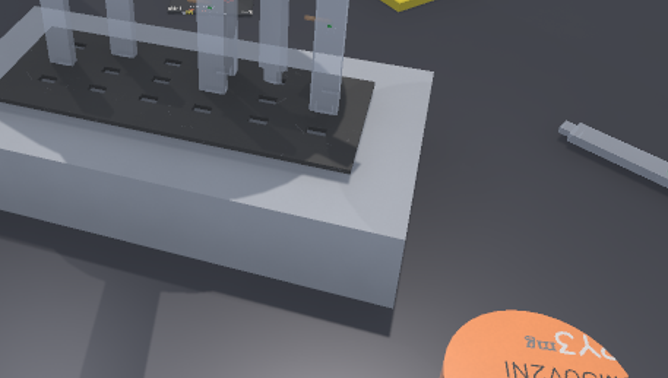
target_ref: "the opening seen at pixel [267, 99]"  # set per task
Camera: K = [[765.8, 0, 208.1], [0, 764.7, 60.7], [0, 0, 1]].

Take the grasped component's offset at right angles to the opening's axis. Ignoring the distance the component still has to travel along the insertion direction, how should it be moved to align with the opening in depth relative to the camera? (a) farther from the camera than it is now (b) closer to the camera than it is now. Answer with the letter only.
a
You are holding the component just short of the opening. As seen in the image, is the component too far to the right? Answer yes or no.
Yes
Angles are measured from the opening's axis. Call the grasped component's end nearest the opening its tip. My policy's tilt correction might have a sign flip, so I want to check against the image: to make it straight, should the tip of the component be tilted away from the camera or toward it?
The tip should be tilted away from the camera.
